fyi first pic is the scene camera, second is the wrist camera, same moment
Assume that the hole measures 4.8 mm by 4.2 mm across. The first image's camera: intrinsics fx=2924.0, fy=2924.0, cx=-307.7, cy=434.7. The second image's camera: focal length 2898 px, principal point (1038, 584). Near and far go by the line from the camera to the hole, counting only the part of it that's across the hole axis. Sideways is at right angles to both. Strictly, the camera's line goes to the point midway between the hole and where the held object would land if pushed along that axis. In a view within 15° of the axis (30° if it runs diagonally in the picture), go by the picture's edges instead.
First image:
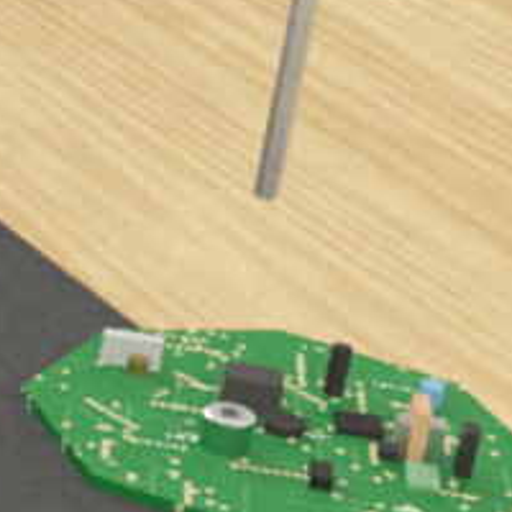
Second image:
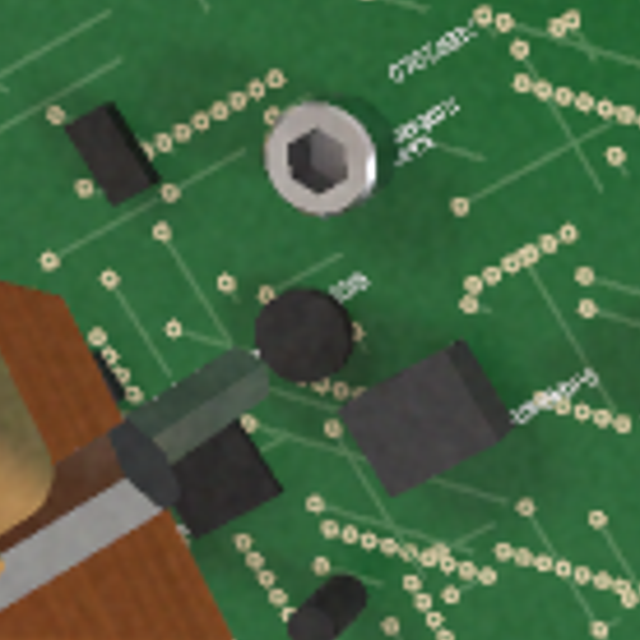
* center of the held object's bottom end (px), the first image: (265, 197)
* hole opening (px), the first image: (230, 412)
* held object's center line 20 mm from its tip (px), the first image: (290, 74)
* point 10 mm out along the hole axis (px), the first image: (241, 354)
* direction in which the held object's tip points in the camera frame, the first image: [-0.11, 0.90, 0.42]
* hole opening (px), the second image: (317, 161)
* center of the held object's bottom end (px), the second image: (240, 377)
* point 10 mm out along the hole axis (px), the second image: (272, 183)
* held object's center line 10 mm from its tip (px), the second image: (182, 417)
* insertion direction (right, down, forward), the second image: [0.07, -0.29, 0.96]
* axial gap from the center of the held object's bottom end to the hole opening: 33 mm
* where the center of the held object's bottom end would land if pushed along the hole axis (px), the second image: (392, 277)
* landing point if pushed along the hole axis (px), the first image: (228, 388)
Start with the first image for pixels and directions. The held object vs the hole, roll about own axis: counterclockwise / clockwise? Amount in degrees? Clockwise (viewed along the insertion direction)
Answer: 3° counterclockwise
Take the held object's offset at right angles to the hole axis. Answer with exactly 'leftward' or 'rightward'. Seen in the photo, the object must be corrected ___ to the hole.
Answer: rightward
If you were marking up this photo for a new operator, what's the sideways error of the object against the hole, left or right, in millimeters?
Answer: Left, 1 mm
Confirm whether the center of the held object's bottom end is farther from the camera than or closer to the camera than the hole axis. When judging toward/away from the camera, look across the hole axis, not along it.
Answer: farther
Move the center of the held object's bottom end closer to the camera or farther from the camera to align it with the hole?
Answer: closer
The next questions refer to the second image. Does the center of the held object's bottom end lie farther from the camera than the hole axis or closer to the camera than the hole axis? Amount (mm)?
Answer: 0 mm
